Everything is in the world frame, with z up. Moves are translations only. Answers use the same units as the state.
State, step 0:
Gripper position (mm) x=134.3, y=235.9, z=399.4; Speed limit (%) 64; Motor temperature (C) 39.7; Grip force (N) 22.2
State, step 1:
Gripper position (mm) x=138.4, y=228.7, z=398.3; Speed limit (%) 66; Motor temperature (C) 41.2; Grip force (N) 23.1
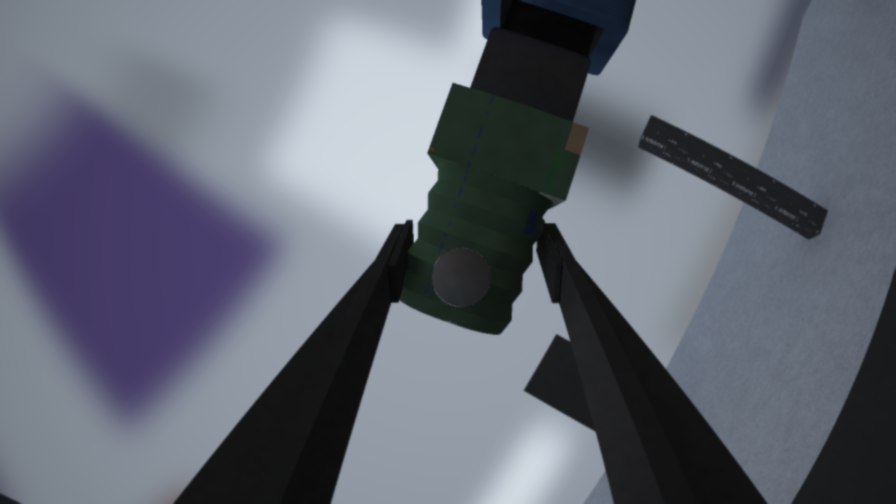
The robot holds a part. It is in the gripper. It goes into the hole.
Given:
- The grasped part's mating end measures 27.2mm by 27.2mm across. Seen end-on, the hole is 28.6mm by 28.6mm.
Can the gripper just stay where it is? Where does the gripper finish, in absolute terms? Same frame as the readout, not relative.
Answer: x=138.4, y=228.7, z=398.3
